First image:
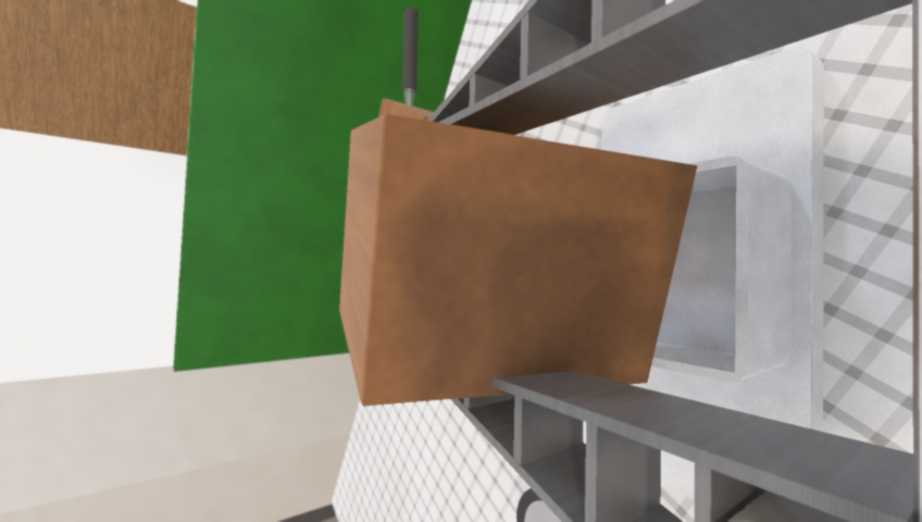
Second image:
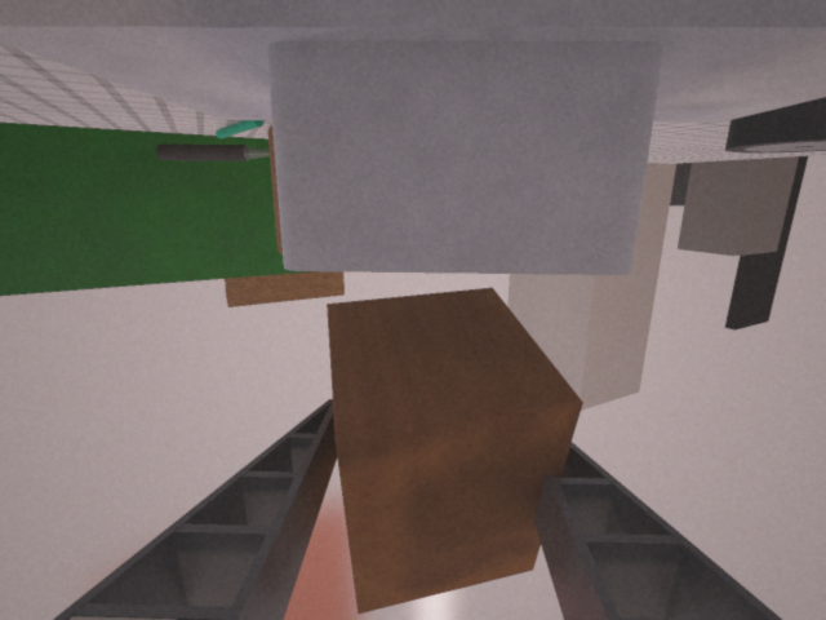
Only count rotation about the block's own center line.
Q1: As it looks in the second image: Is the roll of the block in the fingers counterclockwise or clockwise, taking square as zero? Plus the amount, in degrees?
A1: 14° counterclockwise
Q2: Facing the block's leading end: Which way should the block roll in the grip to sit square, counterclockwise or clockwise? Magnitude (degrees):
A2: 14° clockwise
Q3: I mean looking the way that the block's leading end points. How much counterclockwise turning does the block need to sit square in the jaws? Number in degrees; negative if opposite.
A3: 14
